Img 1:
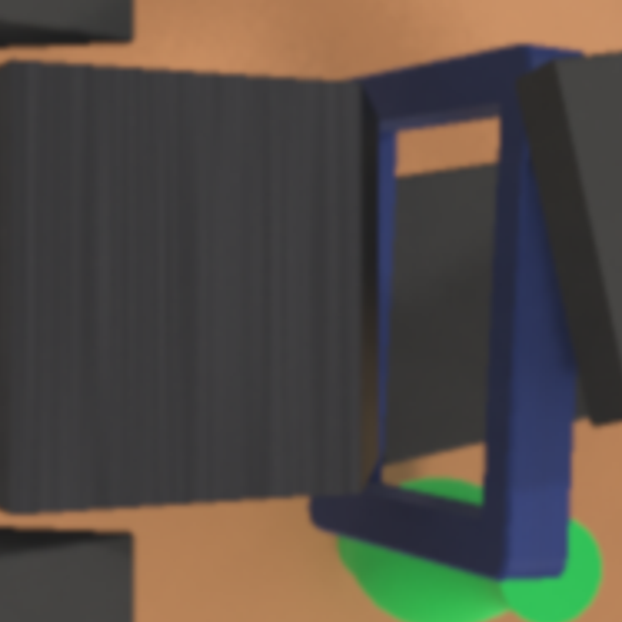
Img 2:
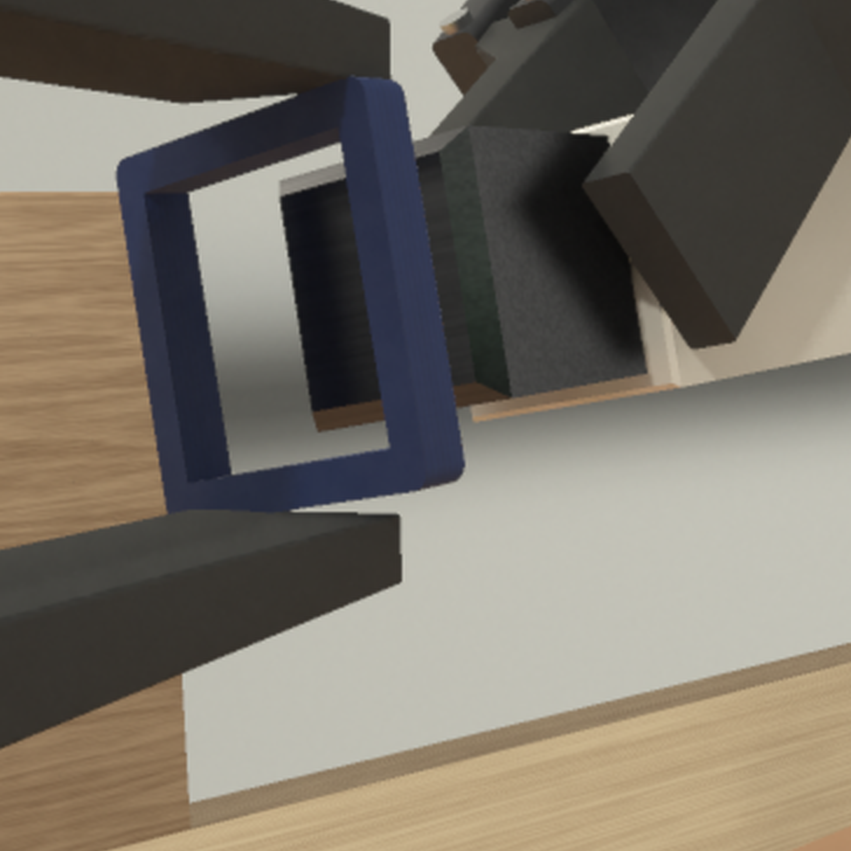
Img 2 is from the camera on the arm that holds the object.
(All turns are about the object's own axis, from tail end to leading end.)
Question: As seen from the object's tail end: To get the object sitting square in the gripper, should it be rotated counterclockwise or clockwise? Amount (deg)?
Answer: Clockwise, 8.4°
